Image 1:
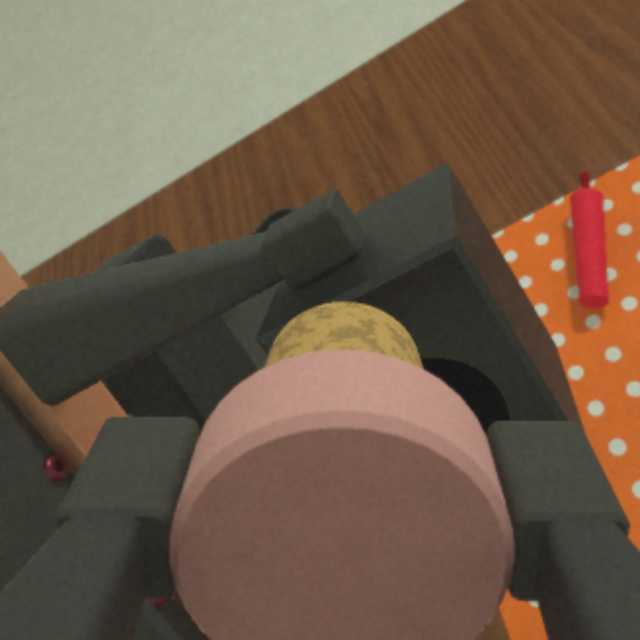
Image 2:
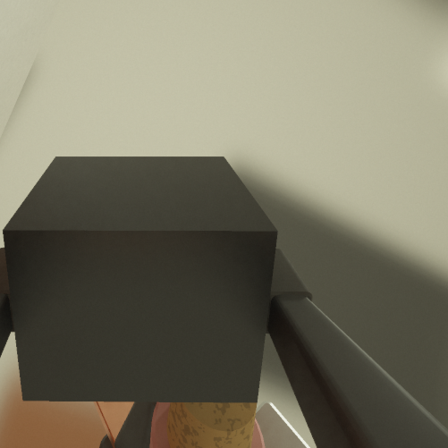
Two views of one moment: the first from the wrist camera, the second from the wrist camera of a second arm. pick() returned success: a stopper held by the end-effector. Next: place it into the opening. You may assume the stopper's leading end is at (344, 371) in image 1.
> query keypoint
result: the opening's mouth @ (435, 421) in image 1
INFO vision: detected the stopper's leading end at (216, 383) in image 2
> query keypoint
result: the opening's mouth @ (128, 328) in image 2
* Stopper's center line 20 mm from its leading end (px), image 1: (342, 471)
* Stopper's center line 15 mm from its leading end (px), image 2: (209, 419)
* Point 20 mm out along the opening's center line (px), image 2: (129, 387)
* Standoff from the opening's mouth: 17 mm
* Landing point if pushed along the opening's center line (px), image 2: (219, 333)
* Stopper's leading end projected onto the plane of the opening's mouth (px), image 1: (355, 313)

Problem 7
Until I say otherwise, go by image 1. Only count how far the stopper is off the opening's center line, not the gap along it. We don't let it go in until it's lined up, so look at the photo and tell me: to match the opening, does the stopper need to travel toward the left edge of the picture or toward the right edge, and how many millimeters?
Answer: Toward the right edge, 14 mm

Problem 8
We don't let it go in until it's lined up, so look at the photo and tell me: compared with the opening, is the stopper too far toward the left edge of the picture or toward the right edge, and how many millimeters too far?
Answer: Toward the left edge, 14 mm

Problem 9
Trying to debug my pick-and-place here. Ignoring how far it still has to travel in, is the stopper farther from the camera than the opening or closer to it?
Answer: Closer

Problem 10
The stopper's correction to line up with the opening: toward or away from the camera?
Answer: Away

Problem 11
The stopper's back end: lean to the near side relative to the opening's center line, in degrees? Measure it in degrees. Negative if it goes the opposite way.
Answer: 1

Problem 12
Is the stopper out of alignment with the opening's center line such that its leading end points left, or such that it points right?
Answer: Left

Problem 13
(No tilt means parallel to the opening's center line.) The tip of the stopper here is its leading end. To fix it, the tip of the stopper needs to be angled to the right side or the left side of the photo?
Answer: It needs to be angled to the right side.
